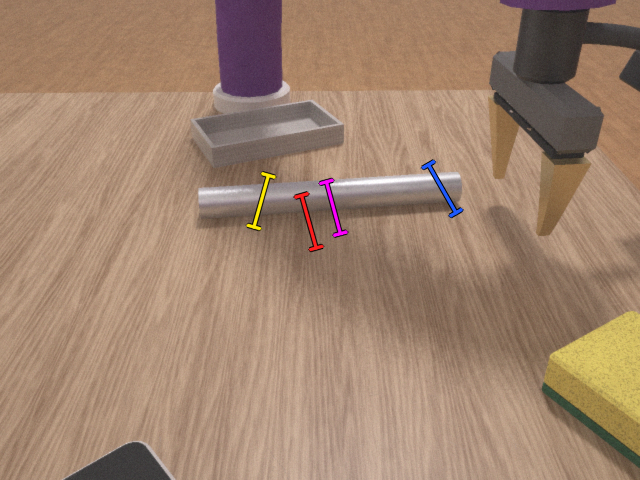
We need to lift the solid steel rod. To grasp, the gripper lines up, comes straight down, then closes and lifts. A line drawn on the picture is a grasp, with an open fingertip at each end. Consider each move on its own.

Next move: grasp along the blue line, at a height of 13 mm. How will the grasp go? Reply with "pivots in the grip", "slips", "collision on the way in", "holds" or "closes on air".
pivots in the grip

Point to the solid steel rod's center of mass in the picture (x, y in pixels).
(331, 194)

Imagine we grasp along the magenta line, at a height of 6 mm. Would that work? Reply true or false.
true
